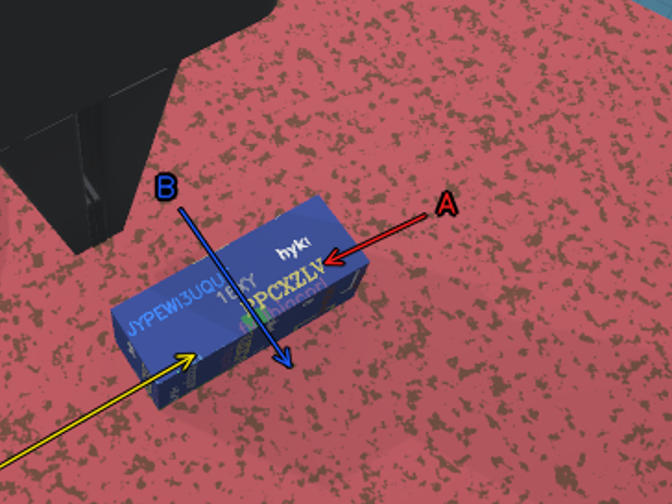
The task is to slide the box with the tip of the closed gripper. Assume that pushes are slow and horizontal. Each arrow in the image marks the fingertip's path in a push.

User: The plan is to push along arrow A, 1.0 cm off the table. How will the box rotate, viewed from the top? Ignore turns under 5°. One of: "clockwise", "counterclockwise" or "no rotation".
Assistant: no rotation

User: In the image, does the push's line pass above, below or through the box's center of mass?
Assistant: Through it

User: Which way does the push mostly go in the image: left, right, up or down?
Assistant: left

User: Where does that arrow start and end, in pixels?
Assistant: From (424, 215) to (326, 263)
